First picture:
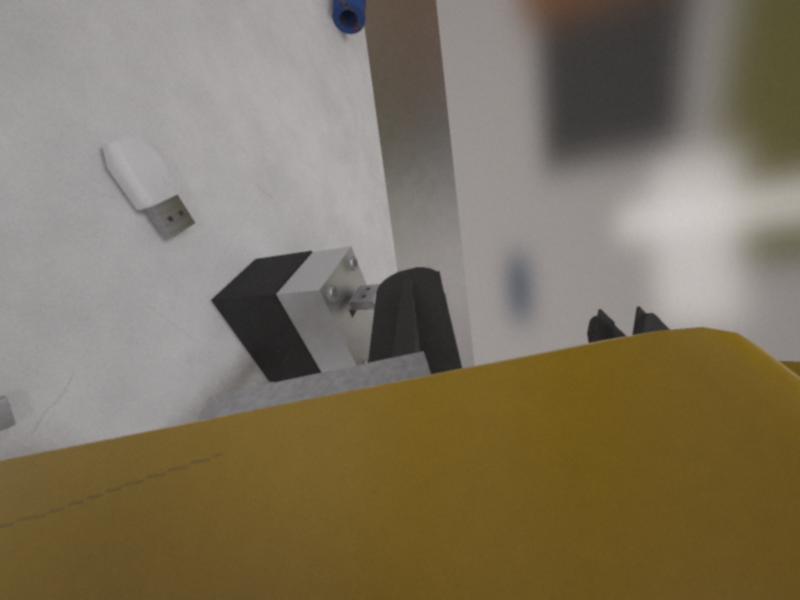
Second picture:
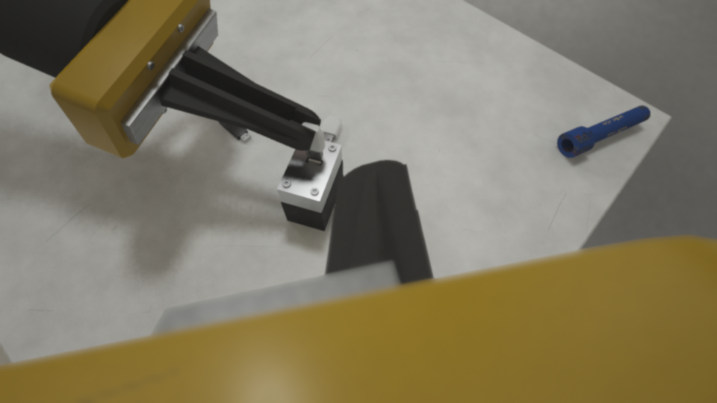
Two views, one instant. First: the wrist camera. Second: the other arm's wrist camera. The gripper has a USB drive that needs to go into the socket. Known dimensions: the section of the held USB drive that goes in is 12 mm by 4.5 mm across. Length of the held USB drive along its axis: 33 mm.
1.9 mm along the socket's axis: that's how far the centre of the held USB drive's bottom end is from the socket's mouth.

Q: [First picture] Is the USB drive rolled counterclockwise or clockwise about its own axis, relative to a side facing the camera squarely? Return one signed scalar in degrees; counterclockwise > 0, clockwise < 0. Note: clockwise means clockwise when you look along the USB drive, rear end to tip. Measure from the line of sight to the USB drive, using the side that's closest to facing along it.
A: +34
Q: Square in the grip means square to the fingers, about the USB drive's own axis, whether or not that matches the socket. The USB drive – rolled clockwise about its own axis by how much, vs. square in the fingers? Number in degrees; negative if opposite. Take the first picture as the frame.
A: 0
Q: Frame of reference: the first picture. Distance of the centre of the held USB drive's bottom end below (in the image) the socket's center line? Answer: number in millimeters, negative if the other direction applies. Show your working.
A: Tip at (355, 297), socket at (355, 304)
Gap along the axis ≈ 1.9 mm
Pushed straight in, it lands at (351, 298)
Its miss has a component of 6.6 px up in the image
Scale that way ≈ 2.35 px/mm
Offset = 6.6 / 2.35 = 2.8 mm
Final answer: -2.8
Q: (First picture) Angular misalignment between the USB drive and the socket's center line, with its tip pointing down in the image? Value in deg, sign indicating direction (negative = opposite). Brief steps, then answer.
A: Tip at (355, 297)
10 mm back along its center line: (377, 296)
If it were straight, that would be at (377, 296)
The difference has a component of 0.3 px down in the image
At about 2.45 px/mm, that's 0.3 / 2.45 = 0.1 mm
Its rear end leans asin(0.1 / 10) = 1° that way, so its tip points up in the image
Final answer: -1
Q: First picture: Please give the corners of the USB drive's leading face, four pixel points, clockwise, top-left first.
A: (359, 285), (362, 293), (352, 310), (348, 302)
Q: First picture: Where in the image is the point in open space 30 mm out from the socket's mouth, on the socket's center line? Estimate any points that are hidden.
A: (422, 299)
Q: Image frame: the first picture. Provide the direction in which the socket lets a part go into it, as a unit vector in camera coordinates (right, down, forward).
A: [-0.92, 0.07, 0.38]
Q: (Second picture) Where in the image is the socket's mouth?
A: (314, 161)
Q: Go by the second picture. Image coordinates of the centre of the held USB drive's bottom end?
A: (315, 155)
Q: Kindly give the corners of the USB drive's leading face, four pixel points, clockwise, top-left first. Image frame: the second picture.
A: (308, 150), (323, 155), (321, 159), (306, 155)
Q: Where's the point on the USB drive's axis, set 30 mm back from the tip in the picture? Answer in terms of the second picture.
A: (310, 129)
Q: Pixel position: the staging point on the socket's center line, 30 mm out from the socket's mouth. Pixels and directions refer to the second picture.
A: (310, 136)
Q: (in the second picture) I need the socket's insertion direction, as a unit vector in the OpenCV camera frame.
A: [-0.03, 0.45, 0.89]
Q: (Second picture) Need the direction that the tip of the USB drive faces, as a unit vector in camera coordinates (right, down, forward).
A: [-0.02, 0.45, 0.89]
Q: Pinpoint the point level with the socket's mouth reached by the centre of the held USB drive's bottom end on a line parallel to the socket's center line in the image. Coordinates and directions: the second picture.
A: (315, 156)
